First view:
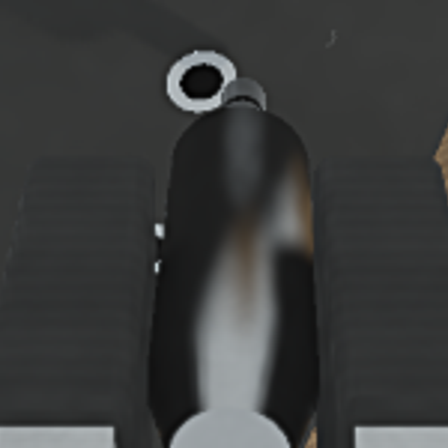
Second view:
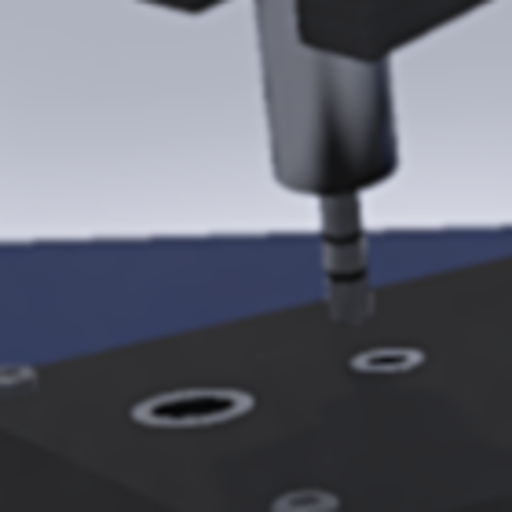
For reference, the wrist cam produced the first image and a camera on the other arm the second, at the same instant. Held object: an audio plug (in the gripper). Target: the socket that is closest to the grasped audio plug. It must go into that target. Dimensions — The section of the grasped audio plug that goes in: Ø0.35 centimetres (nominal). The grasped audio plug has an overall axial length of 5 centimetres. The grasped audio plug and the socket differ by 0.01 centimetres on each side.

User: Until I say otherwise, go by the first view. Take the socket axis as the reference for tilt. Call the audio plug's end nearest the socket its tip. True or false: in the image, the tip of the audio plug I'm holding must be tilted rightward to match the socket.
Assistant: False

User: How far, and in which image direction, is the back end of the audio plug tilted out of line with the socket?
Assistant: 8° to the left
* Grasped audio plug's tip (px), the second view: (351, 317)

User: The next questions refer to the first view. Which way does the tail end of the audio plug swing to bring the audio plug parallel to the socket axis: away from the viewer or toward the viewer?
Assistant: Away
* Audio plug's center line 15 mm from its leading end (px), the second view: (335, 156)
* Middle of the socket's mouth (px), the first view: (201, 81)

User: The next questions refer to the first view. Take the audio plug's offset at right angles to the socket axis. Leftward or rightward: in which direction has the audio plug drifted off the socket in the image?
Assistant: Rightward

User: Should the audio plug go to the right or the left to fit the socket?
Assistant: It should go to the left.
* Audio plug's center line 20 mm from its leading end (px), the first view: (238, 207)
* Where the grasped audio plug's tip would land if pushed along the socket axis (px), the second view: (355, 359)
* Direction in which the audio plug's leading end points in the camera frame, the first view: [0.02, -0.50, 0.86]
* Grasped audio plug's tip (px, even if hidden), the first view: (242, 94)
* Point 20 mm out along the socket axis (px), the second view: (365, 122)
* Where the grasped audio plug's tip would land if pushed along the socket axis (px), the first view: (235, 70)
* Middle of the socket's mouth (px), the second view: (387, 360)
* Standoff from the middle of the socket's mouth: 3.6 mm
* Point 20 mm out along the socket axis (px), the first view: (242, 232)

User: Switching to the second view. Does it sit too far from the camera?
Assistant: Yes.
